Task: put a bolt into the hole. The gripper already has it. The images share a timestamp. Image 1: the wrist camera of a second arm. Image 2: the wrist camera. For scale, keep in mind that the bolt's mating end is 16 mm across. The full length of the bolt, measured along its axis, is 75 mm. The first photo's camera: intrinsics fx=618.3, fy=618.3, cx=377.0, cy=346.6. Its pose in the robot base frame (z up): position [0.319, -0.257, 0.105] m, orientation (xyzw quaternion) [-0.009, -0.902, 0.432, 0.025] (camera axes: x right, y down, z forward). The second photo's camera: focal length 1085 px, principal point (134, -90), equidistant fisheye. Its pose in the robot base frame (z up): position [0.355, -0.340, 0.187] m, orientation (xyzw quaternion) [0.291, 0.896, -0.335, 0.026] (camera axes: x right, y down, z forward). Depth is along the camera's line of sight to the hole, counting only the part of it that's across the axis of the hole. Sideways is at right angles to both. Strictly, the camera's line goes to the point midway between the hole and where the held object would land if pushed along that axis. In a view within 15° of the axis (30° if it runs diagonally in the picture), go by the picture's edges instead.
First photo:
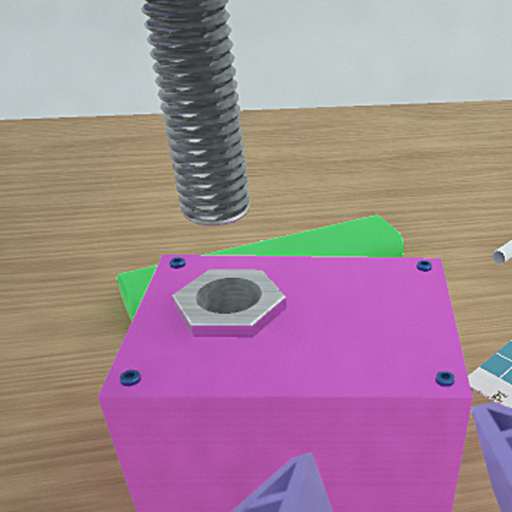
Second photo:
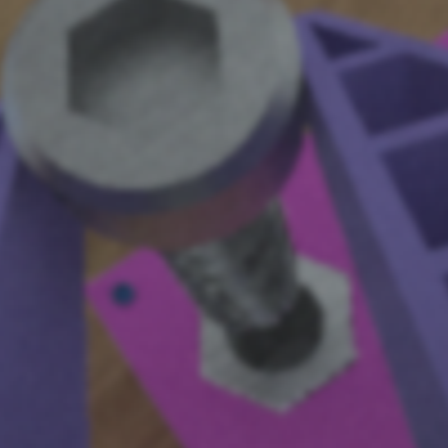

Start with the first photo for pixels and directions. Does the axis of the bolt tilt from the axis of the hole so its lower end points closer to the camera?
no
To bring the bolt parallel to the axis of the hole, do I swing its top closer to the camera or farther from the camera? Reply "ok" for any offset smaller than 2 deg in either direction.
farther
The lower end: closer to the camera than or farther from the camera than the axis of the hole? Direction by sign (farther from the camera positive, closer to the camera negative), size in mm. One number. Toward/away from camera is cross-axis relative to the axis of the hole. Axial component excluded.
1.6
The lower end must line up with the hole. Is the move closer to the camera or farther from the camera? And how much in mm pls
1.6 mm closer
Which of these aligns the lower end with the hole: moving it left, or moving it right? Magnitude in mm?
0.2 mm right
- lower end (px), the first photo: (216, 209)
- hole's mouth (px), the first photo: (228, 294)
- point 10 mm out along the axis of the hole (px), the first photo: (224, 260)
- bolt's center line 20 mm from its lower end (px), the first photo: (203, 125)
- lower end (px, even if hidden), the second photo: (245, 279)
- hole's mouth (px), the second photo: (274, 324)
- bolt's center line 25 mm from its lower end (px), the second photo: (222, 231)
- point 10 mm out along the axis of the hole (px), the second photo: (266, 308)
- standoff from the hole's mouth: 22.8 mm
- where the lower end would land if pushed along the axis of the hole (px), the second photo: (266, 319)
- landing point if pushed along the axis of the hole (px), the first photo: (227, 291)
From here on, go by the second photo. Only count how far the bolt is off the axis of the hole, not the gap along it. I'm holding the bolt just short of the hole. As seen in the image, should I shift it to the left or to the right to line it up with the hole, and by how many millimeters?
To the right, 0.7 mm
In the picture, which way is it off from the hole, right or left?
left
